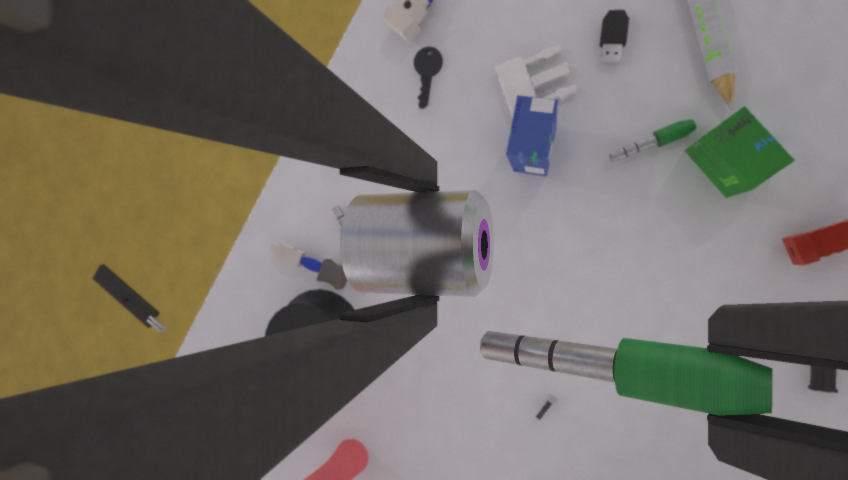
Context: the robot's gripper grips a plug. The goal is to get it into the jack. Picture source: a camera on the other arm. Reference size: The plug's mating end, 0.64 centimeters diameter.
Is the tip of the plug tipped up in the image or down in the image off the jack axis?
up
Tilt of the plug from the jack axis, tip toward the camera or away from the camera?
away
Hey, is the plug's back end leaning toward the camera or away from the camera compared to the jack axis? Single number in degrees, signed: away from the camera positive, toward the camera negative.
-17.6
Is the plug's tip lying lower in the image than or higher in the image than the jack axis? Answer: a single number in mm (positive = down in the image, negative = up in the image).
22.8
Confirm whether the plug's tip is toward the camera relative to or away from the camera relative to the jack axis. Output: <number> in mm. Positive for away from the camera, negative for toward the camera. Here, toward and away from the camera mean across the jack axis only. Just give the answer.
-0.3
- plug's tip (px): (484, 344)
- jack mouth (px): (484, 244)
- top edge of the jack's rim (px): (484, 229)
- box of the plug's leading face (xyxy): [479, 334, 489, 354]
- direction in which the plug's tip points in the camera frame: [-0.79, 0.00, 0.61]
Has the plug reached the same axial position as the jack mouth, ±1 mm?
yes
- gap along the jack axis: 0.8 mm
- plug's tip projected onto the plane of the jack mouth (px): (481, 344)
